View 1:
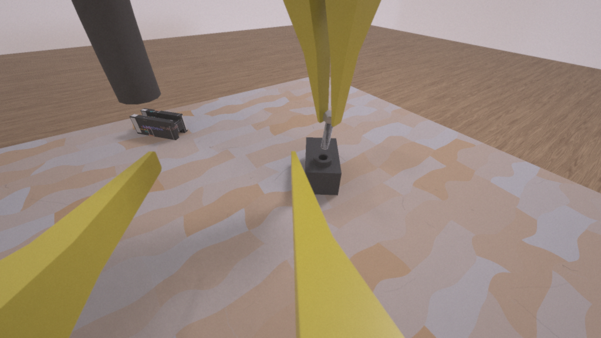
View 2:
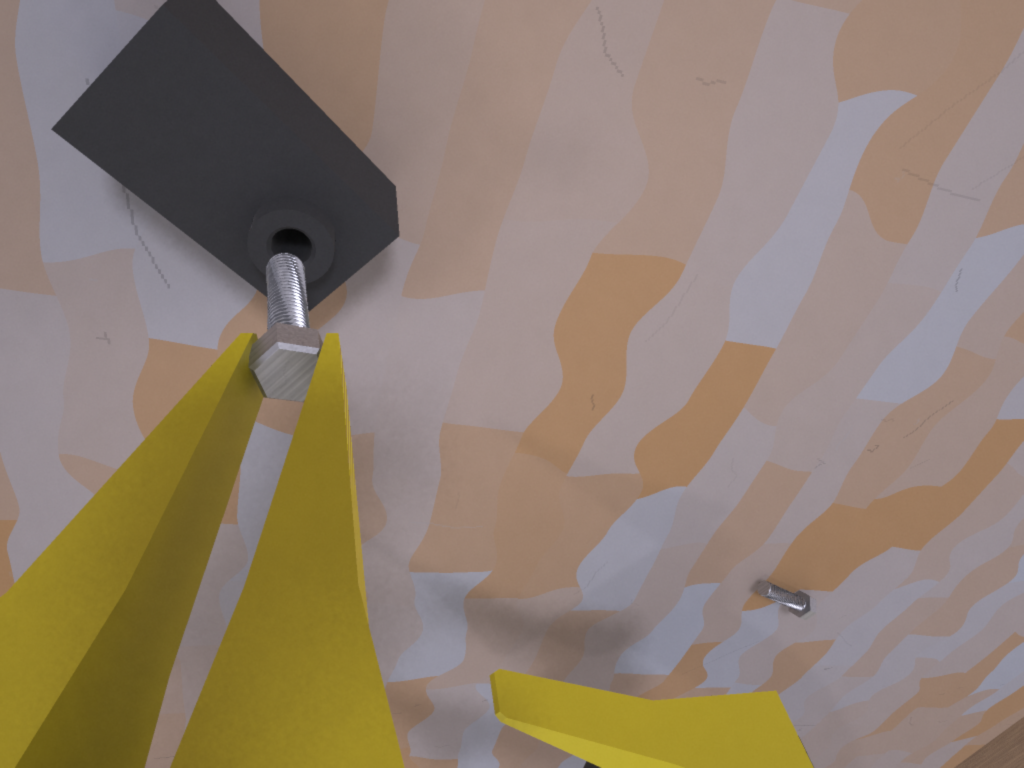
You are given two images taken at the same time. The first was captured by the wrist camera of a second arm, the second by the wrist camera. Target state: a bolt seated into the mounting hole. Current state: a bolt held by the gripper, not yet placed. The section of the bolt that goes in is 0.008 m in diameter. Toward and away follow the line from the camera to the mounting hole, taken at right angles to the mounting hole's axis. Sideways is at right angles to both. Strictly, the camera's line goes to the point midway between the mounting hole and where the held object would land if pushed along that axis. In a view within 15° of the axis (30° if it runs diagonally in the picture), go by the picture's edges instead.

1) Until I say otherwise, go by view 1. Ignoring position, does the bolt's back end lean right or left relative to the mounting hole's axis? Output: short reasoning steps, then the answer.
Tip at [324, 147]
30 mm back along its center line: [329, 122]
If it were straight, that would be at [327, 120]
The difference has a component of 2.9 px right
At about 1.08 px/mm, that's 2.9 / 1.08 = 2.7 mm
Its back end leans asin(2.7 / 30) = 5° that way, so its tip points left
=> Right
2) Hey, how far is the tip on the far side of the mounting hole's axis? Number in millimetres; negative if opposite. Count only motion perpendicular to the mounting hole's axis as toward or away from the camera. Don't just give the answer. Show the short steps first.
View 1: tip at [324, 147], mounting hole at [323, 156]
View 2: tip at [285, 268], mounting hole at [291, 248]
Let g be the gap along the axis, d the offset away from view 1's camera, and s the offset to the right in view 1
s ≈ 0.6 mm
In view 1 it looks 9.8 mm out along the axis: 0.8 g + 0.59 d = 9.8
In view 2 it looks 4.5 mm out along the axis: 0.47 g - 0.54 d - 0.7 s = 4.5
Solving: g = 11.6 mm, d = 0.9 mm
=> +0.9
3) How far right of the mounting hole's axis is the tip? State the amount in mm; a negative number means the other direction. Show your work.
Tip at [324, 147], mounting hole at [323, 156]
Gap along the axis ≈ 11.5 mm
Pushed straight in, it lands at [323, 156]
Its miss has a component of 0.6 px right
Scale that way ≈ 0.96 px/mm
Offset = 0.6 / 0.96 = 0.6 mm
=> +0.6
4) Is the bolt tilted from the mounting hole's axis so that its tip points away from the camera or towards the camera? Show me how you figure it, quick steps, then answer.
If it were straight, the bolt would be seen about 56° from end-on
It's seen about 52° from end-on
Its back end leans 56 - 52 = 4° towards the camera, so its tip points away from the camera
=> Away
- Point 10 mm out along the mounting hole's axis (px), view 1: [323, 148]
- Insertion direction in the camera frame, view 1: [-0.02, 0.77, 0.64]
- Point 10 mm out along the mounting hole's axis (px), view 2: [287, 269]
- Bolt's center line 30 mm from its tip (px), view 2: [289, 346]
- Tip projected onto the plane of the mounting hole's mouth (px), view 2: [290, 244]
